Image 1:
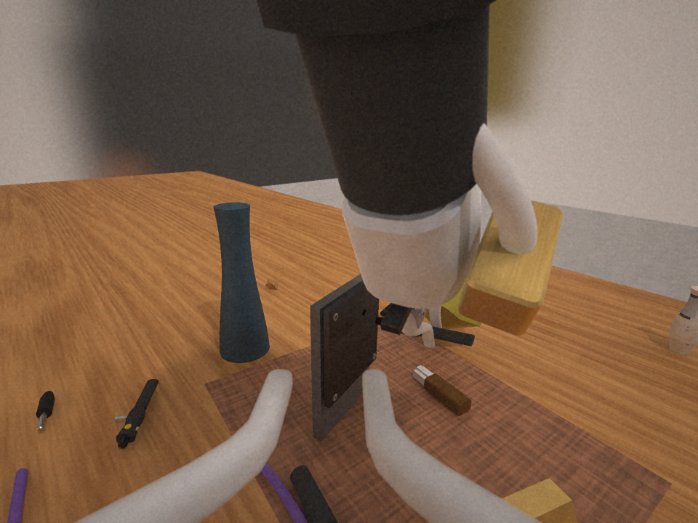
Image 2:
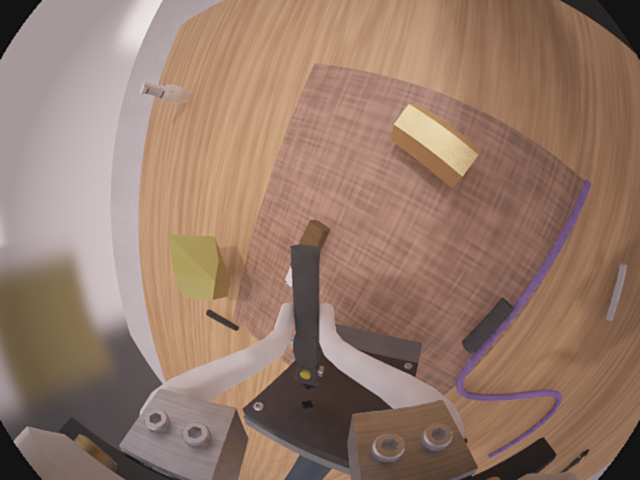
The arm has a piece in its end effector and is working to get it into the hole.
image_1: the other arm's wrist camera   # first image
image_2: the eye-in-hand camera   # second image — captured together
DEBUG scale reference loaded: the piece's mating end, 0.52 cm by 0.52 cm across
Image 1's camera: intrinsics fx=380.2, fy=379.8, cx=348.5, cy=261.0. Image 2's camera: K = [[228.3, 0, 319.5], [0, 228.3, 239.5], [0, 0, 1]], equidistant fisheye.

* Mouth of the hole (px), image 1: (364, 312)
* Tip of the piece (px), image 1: (376, 320)
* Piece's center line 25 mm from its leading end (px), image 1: (409, 327)
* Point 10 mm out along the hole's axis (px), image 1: (376, 316)
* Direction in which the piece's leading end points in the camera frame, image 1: [-0.82, -0.09, 0.57]
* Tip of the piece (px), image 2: (309, 385)
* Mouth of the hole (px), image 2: (307, 404)
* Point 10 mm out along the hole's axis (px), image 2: (307, 391)
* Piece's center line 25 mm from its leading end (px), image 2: (307, 349)
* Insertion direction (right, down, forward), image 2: [-0.02, 0.98, 0.20]
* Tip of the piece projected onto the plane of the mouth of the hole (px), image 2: (309, 397)
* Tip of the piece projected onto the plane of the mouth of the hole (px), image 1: (364, 316)

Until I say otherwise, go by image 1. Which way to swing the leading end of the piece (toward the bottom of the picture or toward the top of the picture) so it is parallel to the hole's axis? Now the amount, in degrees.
5 deg up

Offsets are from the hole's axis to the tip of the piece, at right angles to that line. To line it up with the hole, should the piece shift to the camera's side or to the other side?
the camera's side

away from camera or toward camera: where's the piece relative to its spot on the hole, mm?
away from camera, 3.4 mm

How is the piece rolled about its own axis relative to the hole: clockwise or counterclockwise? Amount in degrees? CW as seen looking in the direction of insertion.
11 deg counterclockwise

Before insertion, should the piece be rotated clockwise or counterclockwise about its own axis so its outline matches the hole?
Clockwise

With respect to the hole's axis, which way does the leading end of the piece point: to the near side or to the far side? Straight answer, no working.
Far side

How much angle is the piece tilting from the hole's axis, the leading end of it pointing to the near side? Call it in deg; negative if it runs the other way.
-7

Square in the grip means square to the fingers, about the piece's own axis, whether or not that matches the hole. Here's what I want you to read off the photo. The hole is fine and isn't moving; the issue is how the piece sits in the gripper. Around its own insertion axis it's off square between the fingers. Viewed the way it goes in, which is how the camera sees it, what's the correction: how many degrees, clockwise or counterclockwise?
17 degrees counterclockwise

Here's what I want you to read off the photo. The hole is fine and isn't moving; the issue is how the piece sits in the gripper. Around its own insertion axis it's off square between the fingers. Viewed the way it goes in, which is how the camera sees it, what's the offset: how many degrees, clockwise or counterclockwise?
17 degrees clockwise
